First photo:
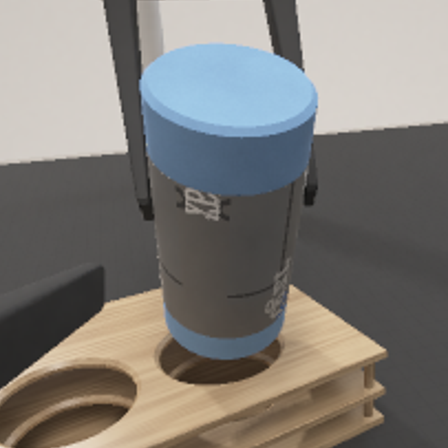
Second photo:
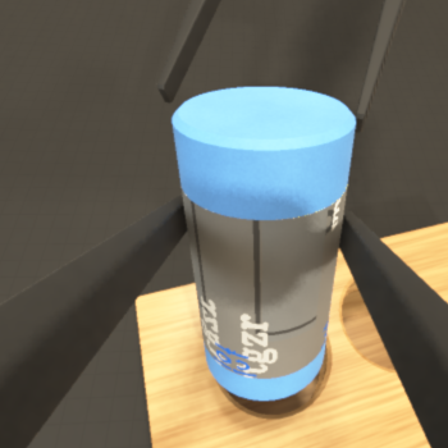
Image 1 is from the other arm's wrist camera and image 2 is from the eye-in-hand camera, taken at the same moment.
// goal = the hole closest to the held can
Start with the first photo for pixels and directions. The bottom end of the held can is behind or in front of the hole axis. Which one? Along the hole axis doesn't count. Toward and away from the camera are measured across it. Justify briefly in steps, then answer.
The first photo: leading end at (225, 313), hole at (220, 346)
The second photo: leading end at (265, 347), hole at (272, 351)
Let g be the gap along the axis, d the offset away from the first photo's camera, and s the offset to the right in the first photo
s ≈ 4.3 mm
In the first photo it looks 14.5 mm out along the axis: 0.85 g + 0.53 d - 0.01 s = 14.5
In the second photo it looks 0.8 mm out along the axis: 0.27 g - 0.95 d - 0.18 s = 0.8
Solving: g = 15.4 mm, d = 2.7 mm
Answer: Behind
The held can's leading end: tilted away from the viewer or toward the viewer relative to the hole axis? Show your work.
If it were straight, the held can would be seen about 62° from end-on
It's seen about 40° from end-on
Its rear end leans 62 - 40 = 22° toward the viewer, so its leading end points away from the viewer
Answer: Away
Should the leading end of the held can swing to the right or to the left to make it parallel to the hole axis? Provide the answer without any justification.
Right
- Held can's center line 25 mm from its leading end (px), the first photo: (226, 275)
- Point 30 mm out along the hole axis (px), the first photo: (212, 288)
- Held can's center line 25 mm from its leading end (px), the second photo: (265, 309)
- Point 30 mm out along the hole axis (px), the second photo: (277, 332)
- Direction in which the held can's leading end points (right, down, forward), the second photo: [-0.02, 0.83, 0.56]
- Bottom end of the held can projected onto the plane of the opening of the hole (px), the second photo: (263, 356)
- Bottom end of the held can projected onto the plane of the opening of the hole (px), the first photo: (229, 342)
